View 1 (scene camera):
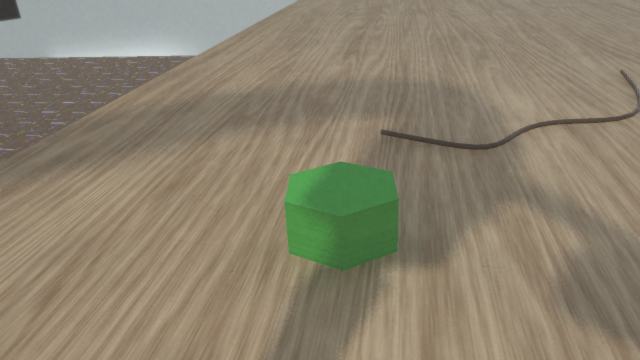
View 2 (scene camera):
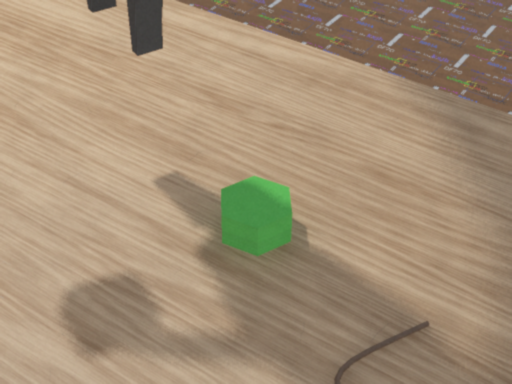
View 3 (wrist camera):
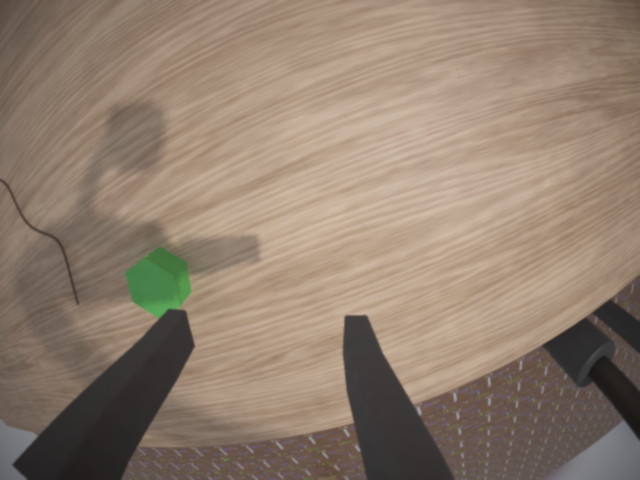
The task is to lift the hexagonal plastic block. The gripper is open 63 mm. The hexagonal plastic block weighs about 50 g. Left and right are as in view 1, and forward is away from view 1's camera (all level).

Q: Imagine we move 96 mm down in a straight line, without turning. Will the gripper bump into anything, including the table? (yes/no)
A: no
